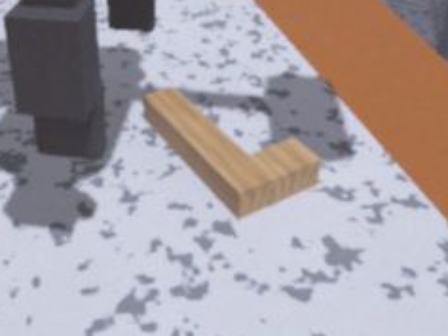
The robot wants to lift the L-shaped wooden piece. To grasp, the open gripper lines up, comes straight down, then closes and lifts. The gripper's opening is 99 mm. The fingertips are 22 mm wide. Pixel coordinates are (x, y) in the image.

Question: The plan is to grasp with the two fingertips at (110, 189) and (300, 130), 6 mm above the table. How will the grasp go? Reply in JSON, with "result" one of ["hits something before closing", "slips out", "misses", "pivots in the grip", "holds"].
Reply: {"result": "holds"}
